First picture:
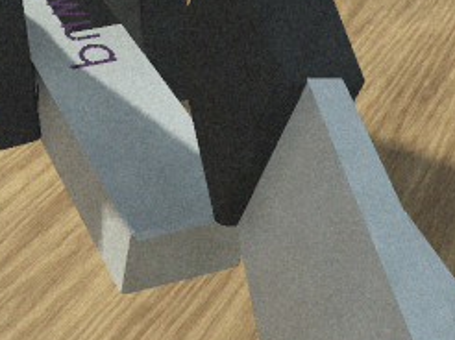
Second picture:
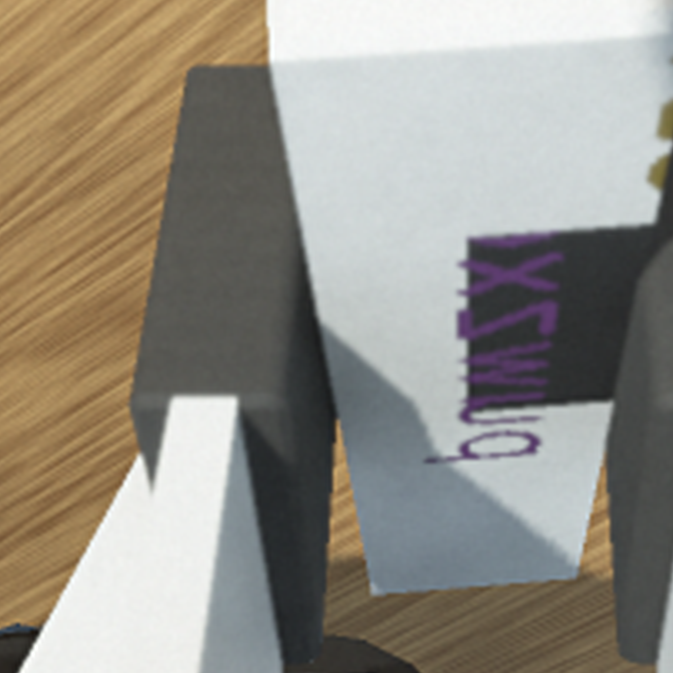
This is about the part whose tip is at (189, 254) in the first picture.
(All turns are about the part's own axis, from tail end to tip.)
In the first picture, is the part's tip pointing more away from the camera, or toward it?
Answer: toward
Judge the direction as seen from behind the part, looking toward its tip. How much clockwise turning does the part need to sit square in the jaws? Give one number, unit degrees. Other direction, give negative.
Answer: 5
